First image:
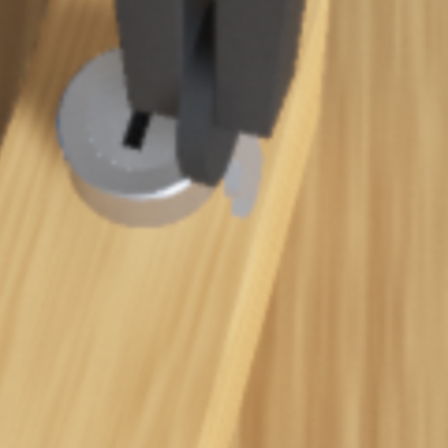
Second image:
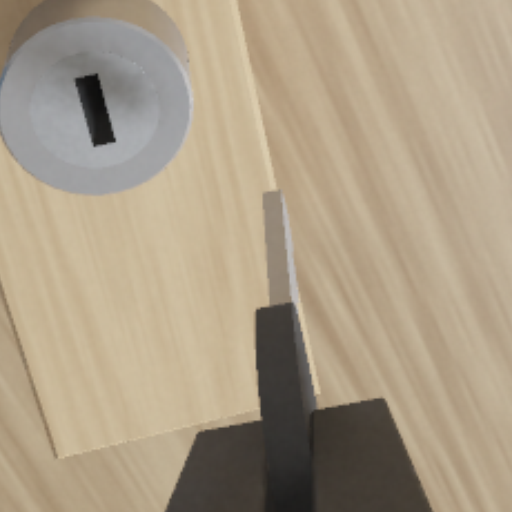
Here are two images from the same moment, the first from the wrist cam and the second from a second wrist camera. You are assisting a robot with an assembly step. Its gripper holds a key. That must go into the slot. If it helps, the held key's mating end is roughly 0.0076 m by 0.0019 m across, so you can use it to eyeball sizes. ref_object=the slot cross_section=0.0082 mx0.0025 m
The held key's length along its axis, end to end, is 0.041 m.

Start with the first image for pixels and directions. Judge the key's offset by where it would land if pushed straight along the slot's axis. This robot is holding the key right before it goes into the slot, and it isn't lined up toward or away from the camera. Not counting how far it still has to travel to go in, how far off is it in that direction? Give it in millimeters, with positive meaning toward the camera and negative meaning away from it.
+15.3 mm
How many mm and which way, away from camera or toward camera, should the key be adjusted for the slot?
15.3 mm away from the camera.
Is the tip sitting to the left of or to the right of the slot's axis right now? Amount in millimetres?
right, 11.9 mm
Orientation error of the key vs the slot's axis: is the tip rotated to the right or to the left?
right
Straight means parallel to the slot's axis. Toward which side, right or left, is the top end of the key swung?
left
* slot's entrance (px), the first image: (140, 118)
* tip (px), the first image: (249, 196)
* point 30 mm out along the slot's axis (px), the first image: (123, 12)
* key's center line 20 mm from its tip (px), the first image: (231, 133)
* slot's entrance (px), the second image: (95, 110)
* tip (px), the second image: (276, 207)
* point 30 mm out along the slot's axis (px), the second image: (81, 263)
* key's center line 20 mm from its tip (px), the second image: (287, 334)
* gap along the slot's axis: 10.9 mm
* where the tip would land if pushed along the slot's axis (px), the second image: (265, 158)
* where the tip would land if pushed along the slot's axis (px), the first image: (249, 226)
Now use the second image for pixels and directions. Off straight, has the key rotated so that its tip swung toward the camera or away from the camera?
Toward the camera
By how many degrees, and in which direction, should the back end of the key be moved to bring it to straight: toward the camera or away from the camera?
2.2°, toward the camera
